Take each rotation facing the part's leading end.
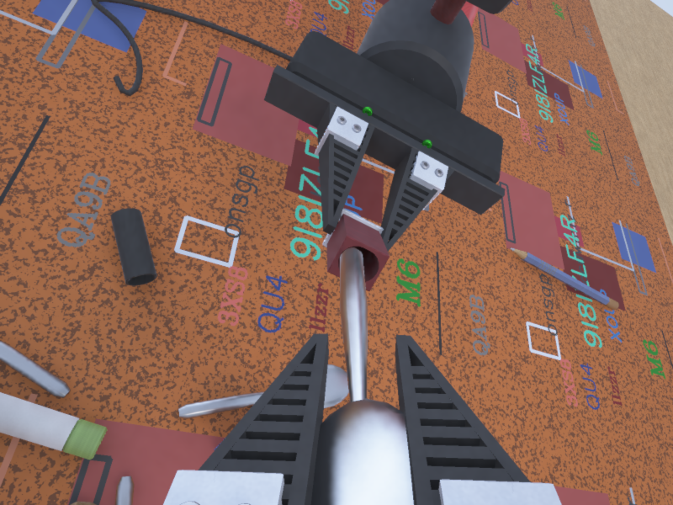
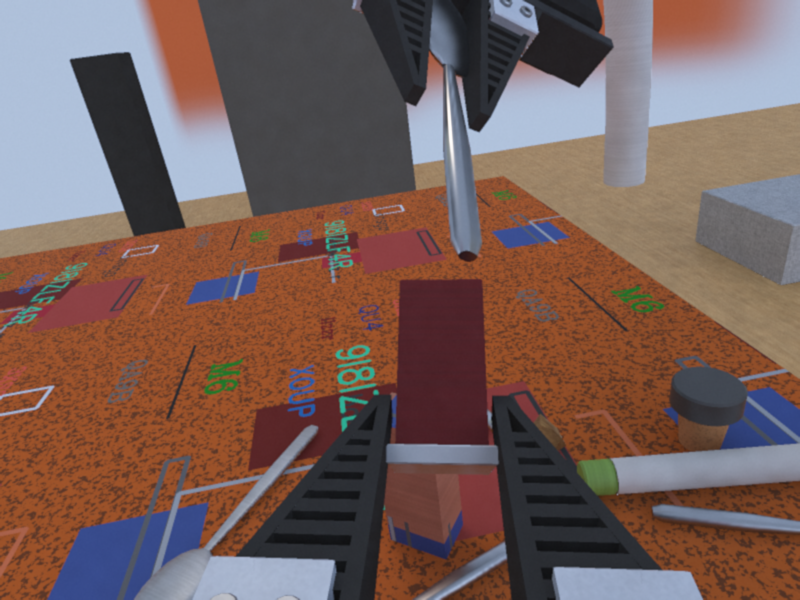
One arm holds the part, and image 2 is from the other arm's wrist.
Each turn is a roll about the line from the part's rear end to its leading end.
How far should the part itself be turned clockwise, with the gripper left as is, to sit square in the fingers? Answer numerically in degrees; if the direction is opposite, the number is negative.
-15
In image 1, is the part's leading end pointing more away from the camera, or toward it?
away
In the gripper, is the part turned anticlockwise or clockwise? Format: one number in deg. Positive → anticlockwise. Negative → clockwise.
-15
